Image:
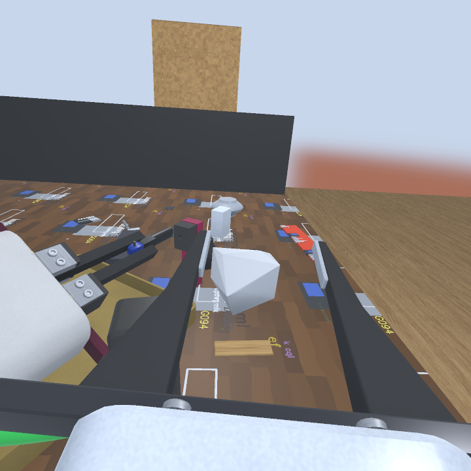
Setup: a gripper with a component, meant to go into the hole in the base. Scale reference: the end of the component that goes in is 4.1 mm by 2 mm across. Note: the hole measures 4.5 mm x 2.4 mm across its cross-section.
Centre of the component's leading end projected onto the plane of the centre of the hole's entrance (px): [179, 227]
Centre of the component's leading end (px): [173, 230]
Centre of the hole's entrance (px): [179, 236]
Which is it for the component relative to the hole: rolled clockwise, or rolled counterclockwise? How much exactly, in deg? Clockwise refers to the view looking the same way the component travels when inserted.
Unclear from this view: somewhere between 68 degrees clockwise and 3 degrees counterclockwise. I'd look again from closer, or from another side.
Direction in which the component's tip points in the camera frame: [0.46, -0.33, 0.82]
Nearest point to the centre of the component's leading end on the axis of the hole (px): [174, 239]
